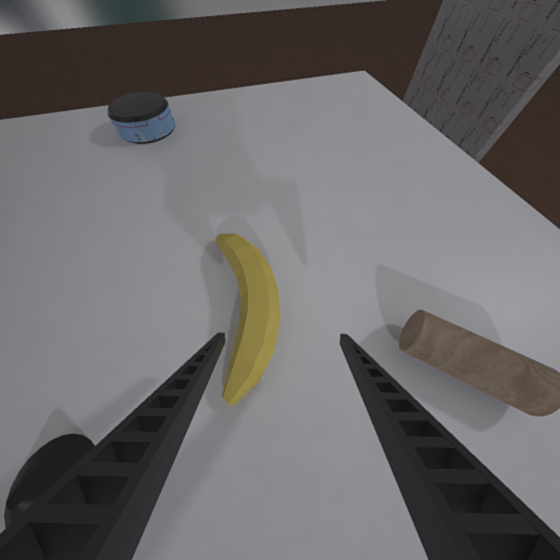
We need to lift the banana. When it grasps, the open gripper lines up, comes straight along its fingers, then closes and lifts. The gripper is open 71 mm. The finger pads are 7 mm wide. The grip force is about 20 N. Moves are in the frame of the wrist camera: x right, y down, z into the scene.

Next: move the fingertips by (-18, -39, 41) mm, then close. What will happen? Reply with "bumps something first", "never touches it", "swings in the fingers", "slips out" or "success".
slips out

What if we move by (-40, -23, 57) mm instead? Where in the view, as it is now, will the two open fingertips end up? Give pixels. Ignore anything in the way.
(195, 294) and (276, 295)

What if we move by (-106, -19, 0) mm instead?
(54, 306) and (168, 307)
